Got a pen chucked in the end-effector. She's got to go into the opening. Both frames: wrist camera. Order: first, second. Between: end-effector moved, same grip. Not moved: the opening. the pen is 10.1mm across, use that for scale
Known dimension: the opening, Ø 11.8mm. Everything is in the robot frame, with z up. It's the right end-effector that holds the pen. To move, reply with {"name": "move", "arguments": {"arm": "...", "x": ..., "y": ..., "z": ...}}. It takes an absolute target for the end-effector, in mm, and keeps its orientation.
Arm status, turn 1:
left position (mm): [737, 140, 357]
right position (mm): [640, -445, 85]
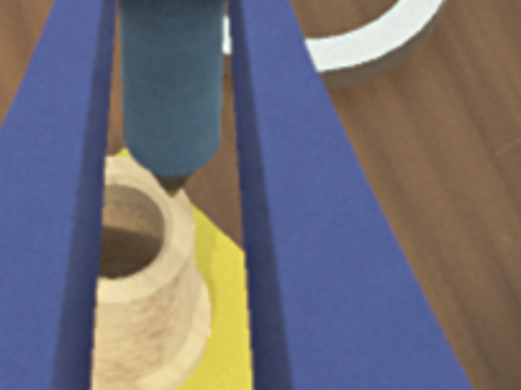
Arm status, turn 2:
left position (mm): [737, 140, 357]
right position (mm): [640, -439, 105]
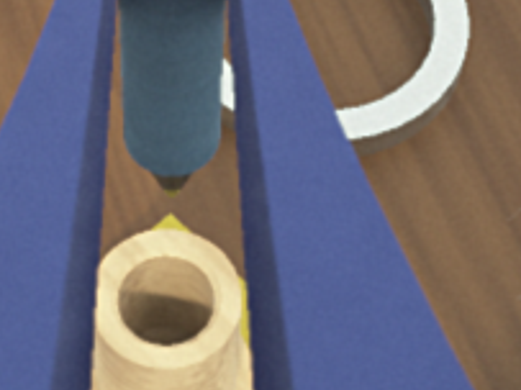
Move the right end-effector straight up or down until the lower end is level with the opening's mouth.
{"name": "move", "arguments": {"arm": "right", "x": 640, "y": -439, "z": 80}}
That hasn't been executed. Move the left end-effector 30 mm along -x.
{"name": "move", "arguments": {"arm": "left", "x": 707, "y": 140, "z": 357}}
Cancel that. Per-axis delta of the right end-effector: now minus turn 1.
[0, 6, 20]
